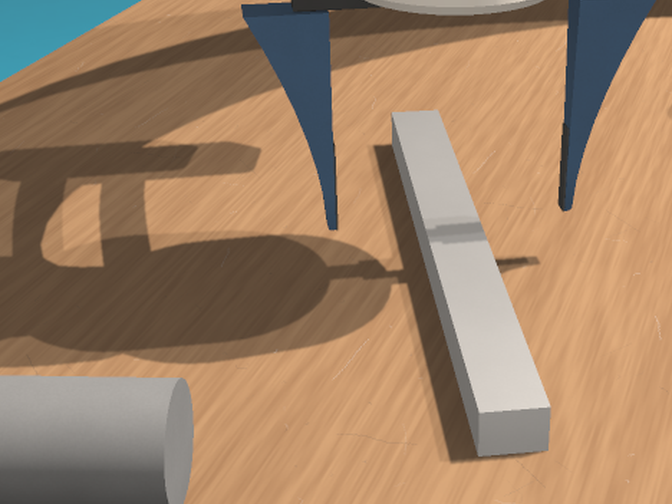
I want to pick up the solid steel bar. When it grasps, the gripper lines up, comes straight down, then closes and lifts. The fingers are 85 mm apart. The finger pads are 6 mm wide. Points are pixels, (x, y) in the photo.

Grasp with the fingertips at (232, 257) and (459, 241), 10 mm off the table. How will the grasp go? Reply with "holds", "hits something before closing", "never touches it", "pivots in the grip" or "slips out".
hits something before closing
